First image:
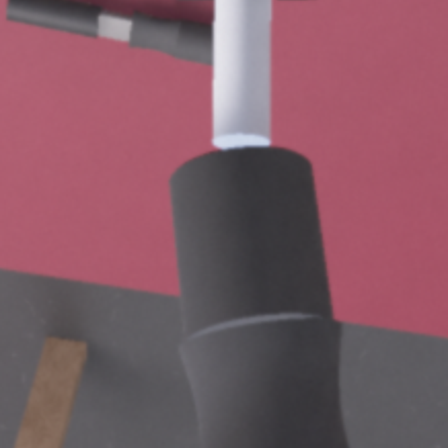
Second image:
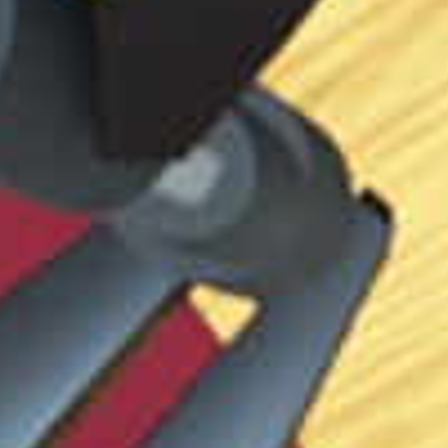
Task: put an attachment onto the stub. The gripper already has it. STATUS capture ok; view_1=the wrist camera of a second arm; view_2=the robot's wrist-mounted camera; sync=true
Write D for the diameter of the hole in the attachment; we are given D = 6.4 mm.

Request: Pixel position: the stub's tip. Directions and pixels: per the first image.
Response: [241, 142]
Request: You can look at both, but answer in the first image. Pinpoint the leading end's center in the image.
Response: [240, 174]
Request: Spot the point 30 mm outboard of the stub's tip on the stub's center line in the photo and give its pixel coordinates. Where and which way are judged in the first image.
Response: [238, 424]
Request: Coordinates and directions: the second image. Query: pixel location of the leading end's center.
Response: [259, 203]
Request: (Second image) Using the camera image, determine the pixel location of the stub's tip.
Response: [261, 209]
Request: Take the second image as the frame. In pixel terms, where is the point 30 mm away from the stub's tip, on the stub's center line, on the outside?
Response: [245, 150]
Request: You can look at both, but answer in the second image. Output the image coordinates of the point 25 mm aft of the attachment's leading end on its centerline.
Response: [181, 162]
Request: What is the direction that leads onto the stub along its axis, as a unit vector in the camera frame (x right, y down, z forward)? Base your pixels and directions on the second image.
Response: [0.10, -0.04, 0.99]
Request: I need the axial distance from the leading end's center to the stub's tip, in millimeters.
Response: 3.5
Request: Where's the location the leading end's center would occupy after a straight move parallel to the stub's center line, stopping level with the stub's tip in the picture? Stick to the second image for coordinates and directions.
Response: [261, 209]
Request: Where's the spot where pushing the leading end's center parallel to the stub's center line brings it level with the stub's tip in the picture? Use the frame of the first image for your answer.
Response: [241, 142]
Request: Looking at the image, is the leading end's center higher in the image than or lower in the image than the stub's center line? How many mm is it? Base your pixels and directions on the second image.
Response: 0.0 mm
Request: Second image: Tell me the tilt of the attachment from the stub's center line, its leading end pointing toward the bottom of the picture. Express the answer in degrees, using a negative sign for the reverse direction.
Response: -1
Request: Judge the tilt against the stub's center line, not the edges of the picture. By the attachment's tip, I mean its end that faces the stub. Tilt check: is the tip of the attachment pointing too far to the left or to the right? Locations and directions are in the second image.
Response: right
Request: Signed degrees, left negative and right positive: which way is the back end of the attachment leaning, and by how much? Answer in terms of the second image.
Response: -11°
